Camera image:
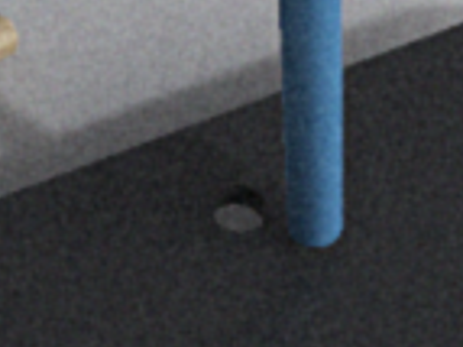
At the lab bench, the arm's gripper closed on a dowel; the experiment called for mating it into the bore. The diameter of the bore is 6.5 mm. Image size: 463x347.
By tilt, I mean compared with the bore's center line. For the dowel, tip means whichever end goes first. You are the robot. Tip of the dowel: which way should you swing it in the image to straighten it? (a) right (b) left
b

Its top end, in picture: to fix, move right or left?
right

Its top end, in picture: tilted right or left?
left

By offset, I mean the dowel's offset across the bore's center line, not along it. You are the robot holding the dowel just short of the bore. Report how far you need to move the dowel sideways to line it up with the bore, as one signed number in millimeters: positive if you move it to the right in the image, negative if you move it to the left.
-9 mm

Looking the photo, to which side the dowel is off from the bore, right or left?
Right

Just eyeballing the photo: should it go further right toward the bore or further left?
It should go further left.

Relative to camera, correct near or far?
Far

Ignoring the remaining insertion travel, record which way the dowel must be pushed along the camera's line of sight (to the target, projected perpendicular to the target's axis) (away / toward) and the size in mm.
Away, 3 mm
